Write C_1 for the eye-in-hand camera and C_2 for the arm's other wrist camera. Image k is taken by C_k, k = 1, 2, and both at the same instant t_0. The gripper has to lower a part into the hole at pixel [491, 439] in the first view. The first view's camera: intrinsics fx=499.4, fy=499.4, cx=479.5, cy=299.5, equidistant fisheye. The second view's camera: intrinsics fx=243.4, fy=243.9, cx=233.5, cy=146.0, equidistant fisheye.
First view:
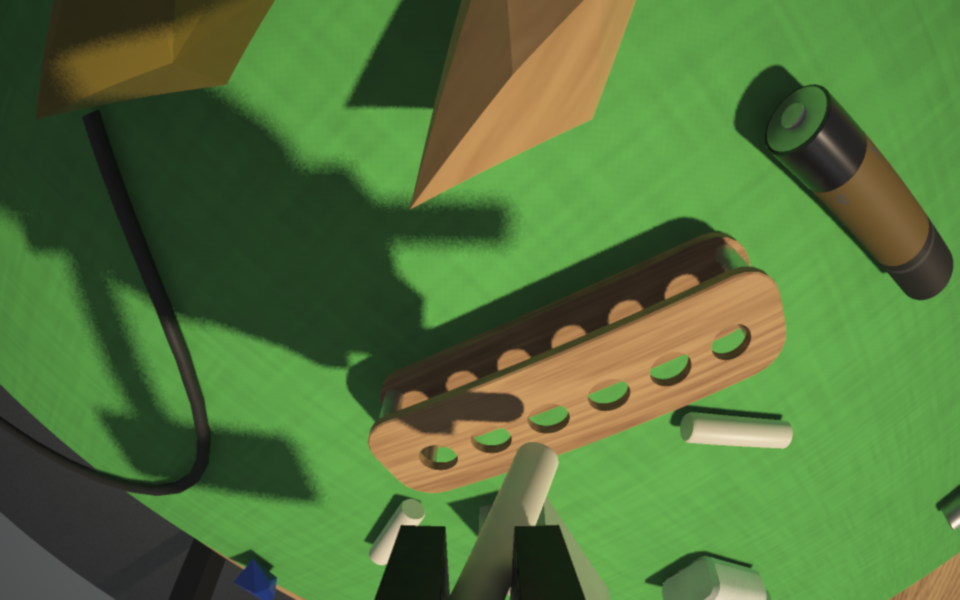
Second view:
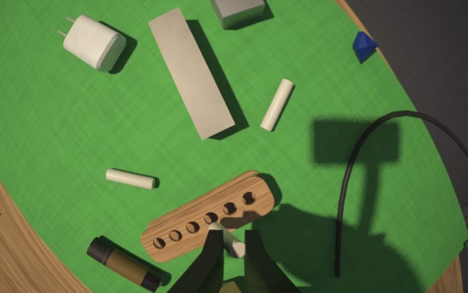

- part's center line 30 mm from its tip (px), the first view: x=483, y=584
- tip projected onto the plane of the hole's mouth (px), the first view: x=535, y=414
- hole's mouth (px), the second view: x=230, y=208
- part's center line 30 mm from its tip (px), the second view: x=232, y=245
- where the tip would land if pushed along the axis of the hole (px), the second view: x=215, y=220
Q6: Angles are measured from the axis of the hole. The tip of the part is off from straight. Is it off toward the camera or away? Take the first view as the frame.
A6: toward
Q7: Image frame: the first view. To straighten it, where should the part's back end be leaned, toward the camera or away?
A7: It should be leaned toward the camera.
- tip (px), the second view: x=214, y=228
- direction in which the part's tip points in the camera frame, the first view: [0.38, -0.57, 0.73]
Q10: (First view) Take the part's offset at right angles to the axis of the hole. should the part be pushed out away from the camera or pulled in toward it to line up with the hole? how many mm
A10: pushed out away from the camera, 8.0 mm
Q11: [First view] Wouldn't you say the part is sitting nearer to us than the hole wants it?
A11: Yes
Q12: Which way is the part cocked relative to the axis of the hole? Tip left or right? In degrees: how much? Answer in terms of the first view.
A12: right, 21 degrees
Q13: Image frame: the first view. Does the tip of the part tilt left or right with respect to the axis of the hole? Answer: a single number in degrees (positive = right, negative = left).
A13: +21
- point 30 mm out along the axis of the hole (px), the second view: x=230, y=228
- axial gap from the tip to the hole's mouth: 11.9 mm
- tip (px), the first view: x=538, y=454
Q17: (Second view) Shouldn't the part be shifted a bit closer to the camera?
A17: Yes
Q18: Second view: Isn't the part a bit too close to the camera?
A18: No
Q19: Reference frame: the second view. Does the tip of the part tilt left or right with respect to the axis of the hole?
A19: left
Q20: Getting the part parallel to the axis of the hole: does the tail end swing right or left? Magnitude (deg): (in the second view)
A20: left, 20 degrees
